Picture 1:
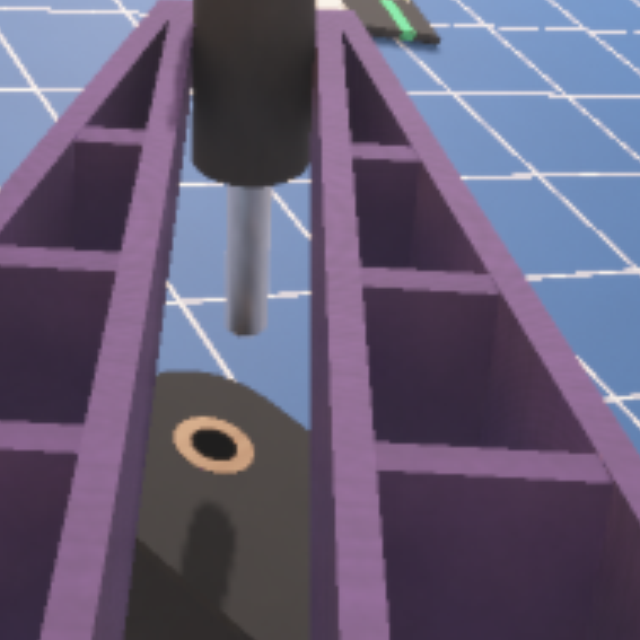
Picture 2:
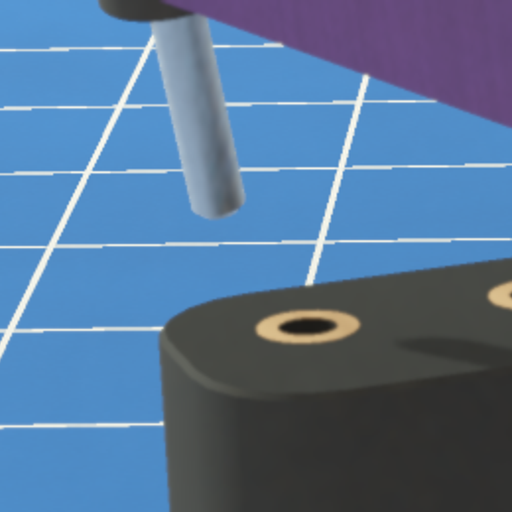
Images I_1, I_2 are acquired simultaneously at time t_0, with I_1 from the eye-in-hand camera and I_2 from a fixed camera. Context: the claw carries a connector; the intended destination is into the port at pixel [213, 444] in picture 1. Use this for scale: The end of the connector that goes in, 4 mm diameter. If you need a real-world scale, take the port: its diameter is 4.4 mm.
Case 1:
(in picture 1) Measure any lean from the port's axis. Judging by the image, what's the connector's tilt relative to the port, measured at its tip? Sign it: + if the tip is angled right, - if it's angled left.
14°
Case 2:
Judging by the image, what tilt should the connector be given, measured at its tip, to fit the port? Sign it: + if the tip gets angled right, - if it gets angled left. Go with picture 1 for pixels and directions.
-14°
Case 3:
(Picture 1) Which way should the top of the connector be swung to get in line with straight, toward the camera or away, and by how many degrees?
Away from the camera, 2°
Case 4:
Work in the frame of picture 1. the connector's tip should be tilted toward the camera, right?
yes
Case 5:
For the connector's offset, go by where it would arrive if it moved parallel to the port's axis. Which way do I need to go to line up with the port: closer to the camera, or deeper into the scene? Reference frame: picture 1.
Closer to the camera.
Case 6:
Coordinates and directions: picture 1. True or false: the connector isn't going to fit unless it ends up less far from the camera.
True
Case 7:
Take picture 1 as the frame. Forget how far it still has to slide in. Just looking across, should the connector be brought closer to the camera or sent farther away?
closer
